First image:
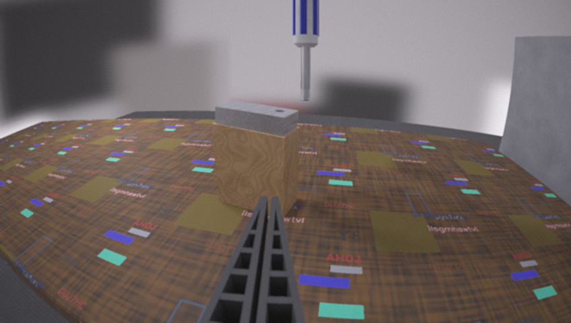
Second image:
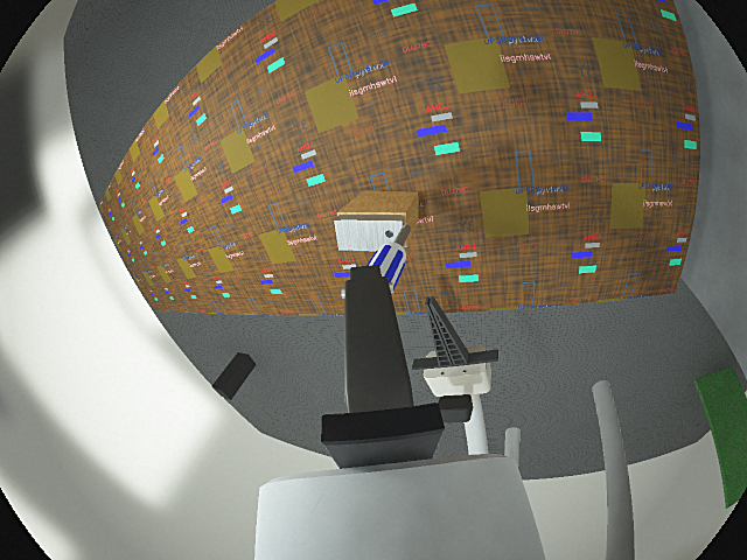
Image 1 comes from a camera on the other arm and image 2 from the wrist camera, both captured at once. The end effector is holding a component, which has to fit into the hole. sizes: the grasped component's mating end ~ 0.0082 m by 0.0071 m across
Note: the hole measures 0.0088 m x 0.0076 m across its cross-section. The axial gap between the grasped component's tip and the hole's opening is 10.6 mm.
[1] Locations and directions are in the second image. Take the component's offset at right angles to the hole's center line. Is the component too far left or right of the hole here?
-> right
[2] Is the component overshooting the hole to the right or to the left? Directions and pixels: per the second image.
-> right
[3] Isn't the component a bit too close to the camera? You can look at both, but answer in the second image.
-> Yes
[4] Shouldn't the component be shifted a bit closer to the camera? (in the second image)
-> No
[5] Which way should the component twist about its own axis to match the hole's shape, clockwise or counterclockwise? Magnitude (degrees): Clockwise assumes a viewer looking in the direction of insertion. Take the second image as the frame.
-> Hard to tell from this view: somewhere between 26° clockwise and 9° counterclockwise. I'd look again from closer, or from another side.
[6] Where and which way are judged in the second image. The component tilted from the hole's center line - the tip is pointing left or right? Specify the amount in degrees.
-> 5° right
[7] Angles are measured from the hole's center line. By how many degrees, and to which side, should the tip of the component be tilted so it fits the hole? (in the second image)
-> 5° to the left
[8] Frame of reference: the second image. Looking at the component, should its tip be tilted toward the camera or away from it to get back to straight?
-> away
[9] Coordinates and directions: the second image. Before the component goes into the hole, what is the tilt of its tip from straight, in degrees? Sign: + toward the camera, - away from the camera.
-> +2°
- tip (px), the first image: [305, 100]
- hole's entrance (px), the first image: [279, 111]
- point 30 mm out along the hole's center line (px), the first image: [282, 76]
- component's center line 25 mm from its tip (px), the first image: [305, 72]
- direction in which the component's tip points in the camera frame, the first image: [0.00, 0.93, 0.37]
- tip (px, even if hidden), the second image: [406, 227]
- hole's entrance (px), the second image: [389, 234]
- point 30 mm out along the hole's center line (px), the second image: [383, 248]
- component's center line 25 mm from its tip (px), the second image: [400, 239]
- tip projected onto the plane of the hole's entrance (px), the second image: [408, 223]
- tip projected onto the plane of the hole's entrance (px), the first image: [304, 112]
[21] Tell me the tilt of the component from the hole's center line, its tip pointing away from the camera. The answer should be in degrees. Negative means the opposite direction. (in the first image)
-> -2
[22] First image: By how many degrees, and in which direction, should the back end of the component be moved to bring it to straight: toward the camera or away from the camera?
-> 2°, toward the camera
